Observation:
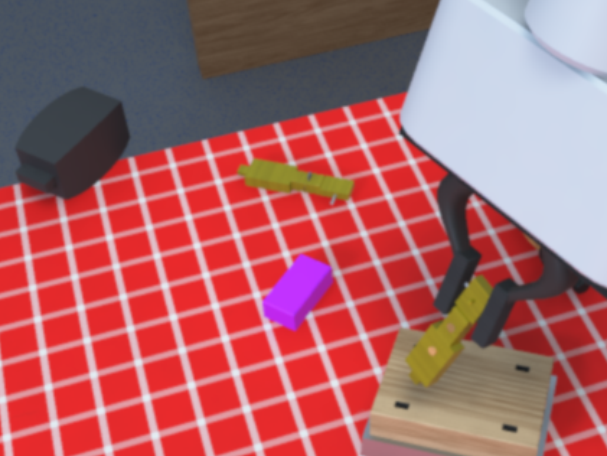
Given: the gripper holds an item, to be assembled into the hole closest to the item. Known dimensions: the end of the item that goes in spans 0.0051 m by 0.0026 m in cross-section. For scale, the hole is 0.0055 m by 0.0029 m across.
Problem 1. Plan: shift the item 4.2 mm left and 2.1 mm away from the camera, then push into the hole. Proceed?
Not yet. Tilt the item's tail end 23° left and 5° away from the camera, pivoting on its leading end. Roll it 34° counterclockwise, as seen from its tail end. Then make that move, and push it straight in.
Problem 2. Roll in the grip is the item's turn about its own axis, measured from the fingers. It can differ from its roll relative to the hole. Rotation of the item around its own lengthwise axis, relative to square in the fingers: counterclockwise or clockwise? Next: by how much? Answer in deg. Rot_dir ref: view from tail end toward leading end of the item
Unclear from this view: somewhere between 7° clockwise and 28° counterclockwise. A closer look or another angle would help.
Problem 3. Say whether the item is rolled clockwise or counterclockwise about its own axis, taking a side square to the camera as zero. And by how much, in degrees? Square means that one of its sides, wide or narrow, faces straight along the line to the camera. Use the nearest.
Can't tell exactly from this view: somewhere between 31° clockwise and 4° counterclockwise. A closer look or another angle would help.
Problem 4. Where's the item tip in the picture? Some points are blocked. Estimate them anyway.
x=414, y=379
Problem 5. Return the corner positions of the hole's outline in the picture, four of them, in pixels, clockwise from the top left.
x=396, y=401, x=409, y=404, x=407, y=409, x=394, y=406
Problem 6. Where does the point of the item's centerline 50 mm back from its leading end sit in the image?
x=475, y=301
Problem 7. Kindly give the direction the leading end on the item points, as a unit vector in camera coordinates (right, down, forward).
[-0.41, 0.64, 0.65]
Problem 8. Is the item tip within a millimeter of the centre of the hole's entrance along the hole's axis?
no
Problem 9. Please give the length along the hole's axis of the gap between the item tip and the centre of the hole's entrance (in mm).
17.6 mm
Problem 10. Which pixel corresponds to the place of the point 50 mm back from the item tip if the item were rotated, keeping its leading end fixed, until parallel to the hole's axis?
x=420, y=281
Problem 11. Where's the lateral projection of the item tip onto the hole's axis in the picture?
x=403, y=374
